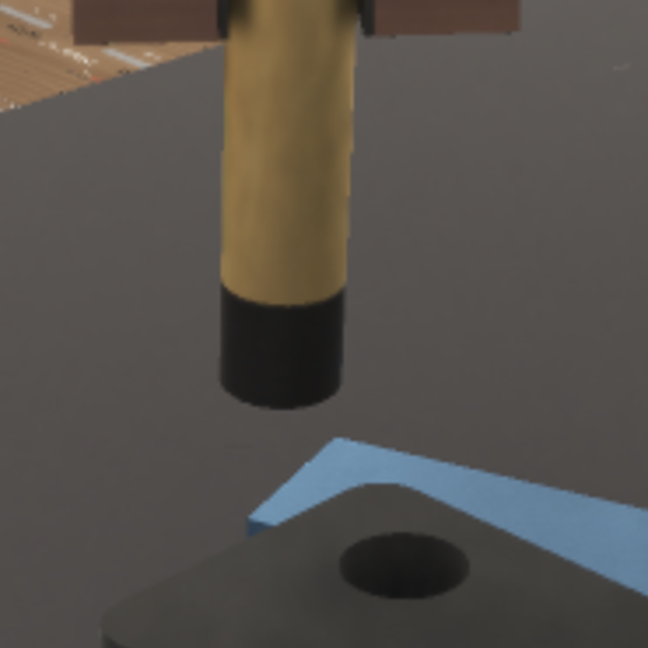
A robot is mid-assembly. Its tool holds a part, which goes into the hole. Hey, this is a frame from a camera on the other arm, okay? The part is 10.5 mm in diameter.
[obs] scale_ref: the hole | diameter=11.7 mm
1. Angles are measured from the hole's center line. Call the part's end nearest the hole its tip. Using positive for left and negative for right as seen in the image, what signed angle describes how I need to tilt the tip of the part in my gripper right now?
-2°

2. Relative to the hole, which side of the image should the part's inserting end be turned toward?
Right

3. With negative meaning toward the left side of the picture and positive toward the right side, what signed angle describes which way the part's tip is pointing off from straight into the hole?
-2°

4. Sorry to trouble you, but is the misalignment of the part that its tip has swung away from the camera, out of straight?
Yes

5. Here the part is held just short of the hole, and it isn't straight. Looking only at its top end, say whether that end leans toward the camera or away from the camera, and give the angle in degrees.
Toward the camera, 2°

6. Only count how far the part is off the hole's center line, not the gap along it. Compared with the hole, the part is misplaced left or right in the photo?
Left

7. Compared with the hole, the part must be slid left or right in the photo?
Right
